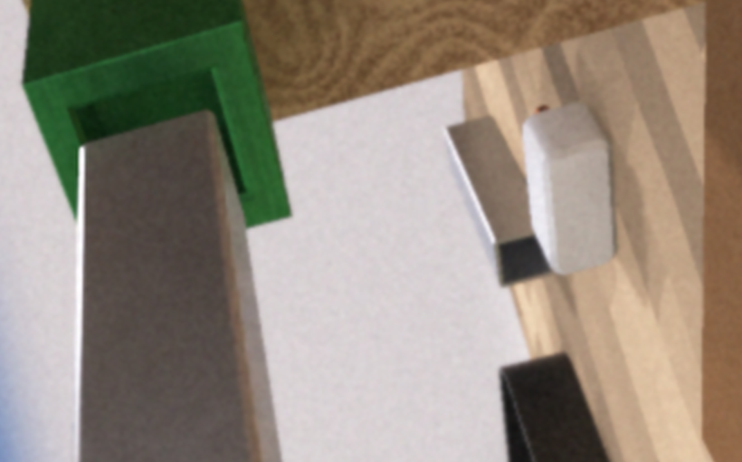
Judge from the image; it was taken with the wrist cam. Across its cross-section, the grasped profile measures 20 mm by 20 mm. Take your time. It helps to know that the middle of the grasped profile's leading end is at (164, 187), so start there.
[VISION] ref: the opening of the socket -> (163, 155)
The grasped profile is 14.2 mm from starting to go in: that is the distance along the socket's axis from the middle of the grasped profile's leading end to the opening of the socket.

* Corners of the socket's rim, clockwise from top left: (74, 112), (211, 72), (246, 195), (118, 230)
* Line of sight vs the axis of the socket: 28 degrees
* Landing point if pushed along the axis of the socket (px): (161, 141)
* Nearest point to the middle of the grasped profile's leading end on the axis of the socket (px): (166, 201)
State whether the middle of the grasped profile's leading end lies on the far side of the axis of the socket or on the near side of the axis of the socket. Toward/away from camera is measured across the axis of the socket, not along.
Near side
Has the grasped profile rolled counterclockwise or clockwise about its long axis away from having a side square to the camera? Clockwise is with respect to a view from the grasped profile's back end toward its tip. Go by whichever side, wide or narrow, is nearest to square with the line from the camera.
Counterclockwise
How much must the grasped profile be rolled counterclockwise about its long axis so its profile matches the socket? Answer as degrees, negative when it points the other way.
0
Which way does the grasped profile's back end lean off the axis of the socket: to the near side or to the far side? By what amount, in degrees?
0 degrees
